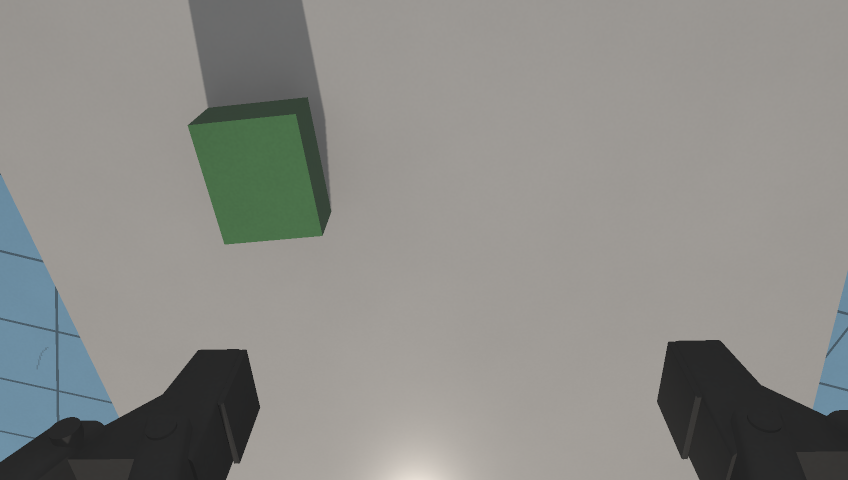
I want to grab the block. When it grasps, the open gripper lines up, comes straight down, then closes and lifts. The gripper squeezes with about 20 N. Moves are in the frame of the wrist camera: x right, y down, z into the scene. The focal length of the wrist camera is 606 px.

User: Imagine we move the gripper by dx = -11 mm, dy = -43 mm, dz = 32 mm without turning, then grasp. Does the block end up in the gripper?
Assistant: No
